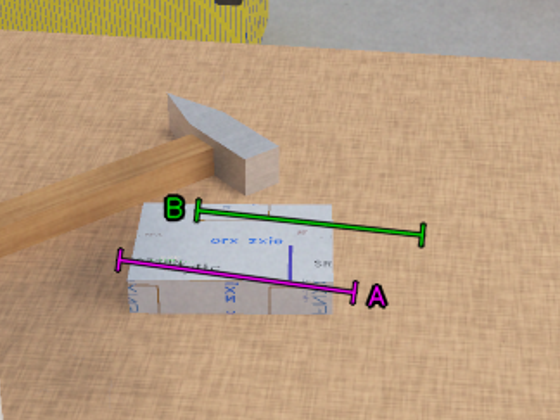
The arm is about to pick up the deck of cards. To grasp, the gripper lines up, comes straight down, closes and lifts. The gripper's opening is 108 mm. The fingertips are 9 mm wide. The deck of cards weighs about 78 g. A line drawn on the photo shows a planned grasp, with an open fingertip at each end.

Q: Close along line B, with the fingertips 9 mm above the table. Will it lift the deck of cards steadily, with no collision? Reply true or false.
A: false
